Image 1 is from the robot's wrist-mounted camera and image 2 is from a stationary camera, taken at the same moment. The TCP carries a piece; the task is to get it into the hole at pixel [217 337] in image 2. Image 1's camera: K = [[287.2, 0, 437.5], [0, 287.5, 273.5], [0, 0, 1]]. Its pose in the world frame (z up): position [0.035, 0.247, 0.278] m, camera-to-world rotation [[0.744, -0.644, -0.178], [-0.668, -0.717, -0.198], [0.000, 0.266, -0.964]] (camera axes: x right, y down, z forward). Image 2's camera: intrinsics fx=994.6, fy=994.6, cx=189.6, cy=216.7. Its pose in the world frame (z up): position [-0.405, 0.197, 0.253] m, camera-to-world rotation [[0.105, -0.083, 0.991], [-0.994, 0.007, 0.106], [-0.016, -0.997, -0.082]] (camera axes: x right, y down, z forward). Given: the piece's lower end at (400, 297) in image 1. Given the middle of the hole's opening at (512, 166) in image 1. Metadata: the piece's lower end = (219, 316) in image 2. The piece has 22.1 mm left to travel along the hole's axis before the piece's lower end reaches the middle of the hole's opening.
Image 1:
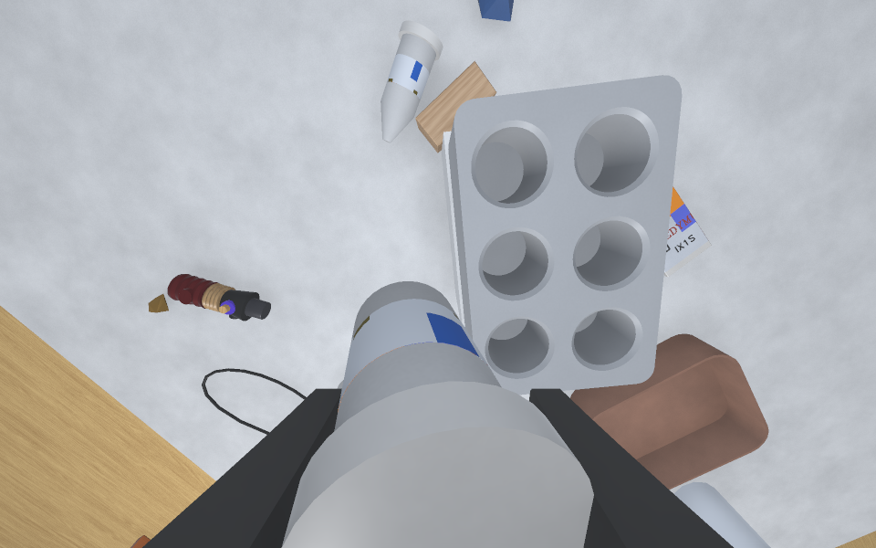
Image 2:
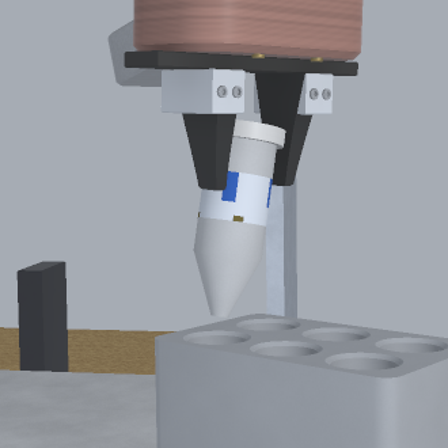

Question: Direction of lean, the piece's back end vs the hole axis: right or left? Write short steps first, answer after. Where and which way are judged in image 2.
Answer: Leading end at (219, 316)
50 mm back along its center line: (235, 196)
If it were straight, that would be at (217, 195)
The difference has a component of 17.8 px right
At about 2.43 px/mm, that's 17.8 / 2.43 = 7.3 mm
Its back end leans asin(7.3 / 50) = 8° that way, so its leading end points left
=> Right
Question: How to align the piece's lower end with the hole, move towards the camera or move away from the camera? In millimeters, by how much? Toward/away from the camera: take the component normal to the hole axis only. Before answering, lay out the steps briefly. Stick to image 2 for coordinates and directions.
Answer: Image 2: leading end at (219, 316), hole at (217, 337)
Image 1: leading end at (400, 297), hole at (512, 166)
Let g be the gap along the axis, d the offset away from image 2's camera, and s the offset to the right in image 2
s ≈ 1.1 mm
In image 2 it looks 8.7 mm out along the axis: 0.98 g + 0.2 d = 8.7
In image 1 it looks -49.7 mm out along the axis: 0.25 g + 0.87 d + 0.43 s = -49.7
Solving: g = 21.9 mm, d = -64.0 mm
=> 64.0 mm away
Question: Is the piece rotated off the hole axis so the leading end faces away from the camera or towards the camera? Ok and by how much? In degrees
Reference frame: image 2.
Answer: 7 deg towards
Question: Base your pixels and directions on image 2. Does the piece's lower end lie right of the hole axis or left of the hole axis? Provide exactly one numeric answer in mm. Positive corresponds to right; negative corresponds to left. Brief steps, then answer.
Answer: Leading end at (219, 316), hole at (217, 337)
Gap along the axis ≈ 22.1 mm
Pushed straight in, it lands at (220, 368)
Its miss has a component of 2.5 px right
Scale that way ≈ 2.23 px/mm
Offset = 2.5 / 2.23 = 1.1 mm
=> +1.1
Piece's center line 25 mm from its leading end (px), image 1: (406, 328)
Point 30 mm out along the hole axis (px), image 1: (537, 156)
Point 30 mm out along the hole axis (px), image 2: (216, 275)
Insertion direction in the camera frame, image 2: [0.02, 1.00, 0.08]
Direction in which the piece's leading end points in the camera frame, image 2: [-0.13, 0.99, -0.04]
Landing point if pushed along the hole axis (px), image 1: (406, 280)
